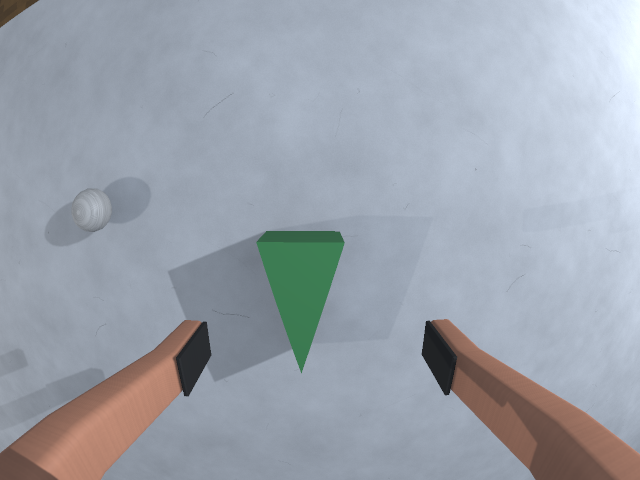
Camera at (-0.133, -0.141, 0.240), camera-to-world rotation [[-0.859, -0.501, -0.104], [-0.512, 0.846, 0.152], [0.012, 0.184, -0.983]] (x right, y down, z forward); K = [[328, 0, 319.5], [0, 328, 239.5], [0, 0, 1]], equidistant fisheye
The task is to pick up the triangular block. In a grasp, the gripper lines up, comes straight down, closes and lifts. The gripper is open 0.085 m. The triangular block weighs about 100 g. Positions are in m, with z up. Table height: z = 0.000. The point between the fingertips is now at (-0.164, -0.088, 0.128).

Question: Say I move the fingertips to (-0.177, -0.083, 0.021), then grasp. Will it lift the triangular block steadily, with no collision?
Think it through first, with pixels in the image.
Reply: Open fingertips: (267, 283) and (387, 282)
Their height above the table: 0.021 m
Way in: clear.
The fingers overlap it by 0.023 m from their tips.
Width at the pads: 0.038 m
Once gripped, the pads press on it about 15° from head-on.
Weight: about 100 g
Center of mass: (301, 280), 0.003 m horizontally from the middle of where it's gripped
The pads can hold that.
Answer: Yes.

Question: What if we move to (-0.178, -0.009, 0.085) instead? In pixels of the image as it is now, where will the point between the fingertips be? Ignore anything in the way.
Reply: (270, 414)

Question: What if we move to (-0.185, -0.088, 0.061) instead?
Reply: (347, 303)

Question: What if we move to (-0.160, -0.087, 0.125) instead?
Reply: (307, 335)

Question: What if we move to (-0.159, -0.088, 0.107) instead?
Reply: (306, 314)
